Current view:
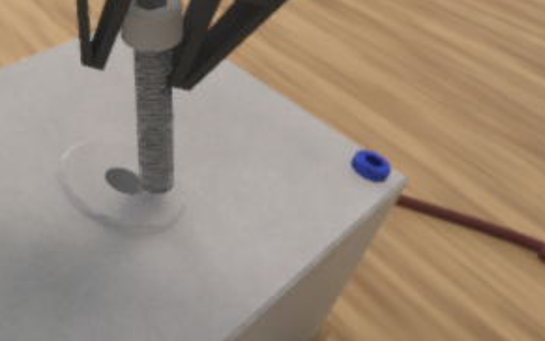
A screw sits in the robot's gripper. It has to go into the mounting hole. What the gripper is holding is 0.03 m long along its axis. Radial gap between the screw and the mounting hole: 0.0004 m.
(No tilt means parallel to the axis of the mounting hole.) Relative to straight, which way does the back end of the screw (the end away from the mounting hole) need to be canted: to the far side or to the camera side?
Far side
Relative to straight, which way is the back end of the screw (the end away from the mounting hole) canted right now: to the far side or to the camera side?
Camera side
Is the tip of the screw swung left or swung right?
It's swung right.
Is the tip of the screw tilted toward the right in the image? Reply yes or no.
yes
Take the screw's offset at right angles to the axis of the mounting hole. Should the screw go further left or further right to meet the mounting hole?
left
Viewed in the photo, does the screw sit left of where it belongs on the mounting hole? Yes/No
No
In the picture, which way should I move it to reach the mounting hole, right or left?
left
